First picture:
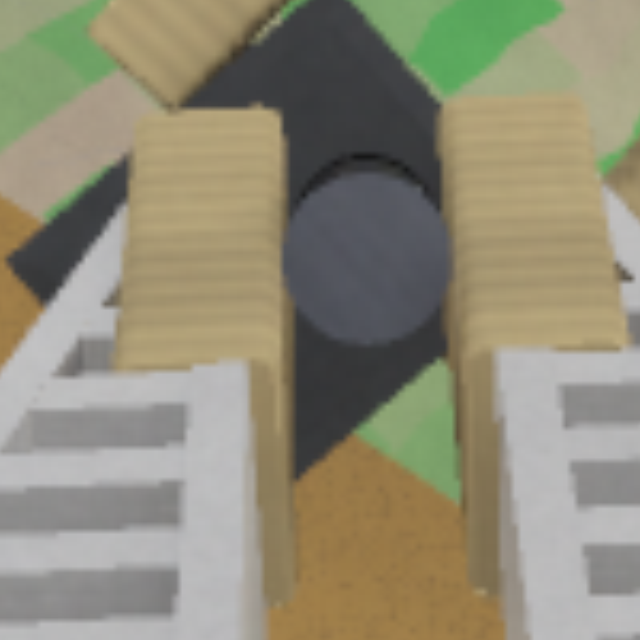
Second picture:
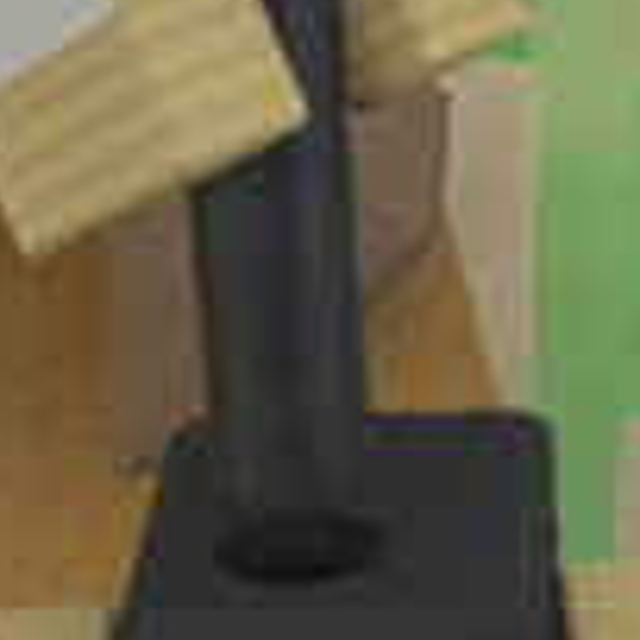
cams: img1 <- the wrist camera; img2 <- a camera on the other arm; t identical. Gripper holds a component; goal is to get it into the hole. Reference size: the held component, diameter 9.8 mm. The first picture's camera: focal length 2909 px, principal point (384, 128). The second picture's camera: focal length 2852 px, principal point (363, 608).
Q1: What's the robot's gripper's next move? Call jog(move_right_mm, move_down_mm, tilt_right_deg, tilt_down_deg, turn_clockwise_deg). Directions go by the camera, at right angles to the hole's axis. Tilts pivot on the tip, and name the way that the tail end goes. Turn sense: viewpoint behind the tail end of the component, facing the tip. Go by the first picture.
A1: jog(0.0, -0.1, 0, 0, 0)
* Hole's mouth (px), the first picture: (365, 224)
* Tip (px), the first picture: (365, 228)
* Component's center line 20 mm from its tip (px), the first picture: (366, 242)
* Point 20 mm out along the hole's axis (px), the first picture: (366, 237)
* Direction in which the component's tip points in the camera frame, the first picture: [-0.01, -0.01, 1.00]
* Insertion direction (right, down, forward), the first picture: [-0.01, -0.01, 1.00]
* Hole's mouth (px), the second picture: (300, 548)
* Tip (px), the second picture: (293, 468)
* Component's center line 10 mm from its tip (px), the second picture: (281, 313)
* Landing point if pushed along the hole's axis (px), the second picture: (300, 547)
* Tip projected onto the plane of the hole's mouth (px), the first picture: (365, 225)

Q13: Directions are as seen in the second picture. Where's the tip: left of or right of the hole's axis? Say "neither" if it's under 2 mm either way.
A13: neither
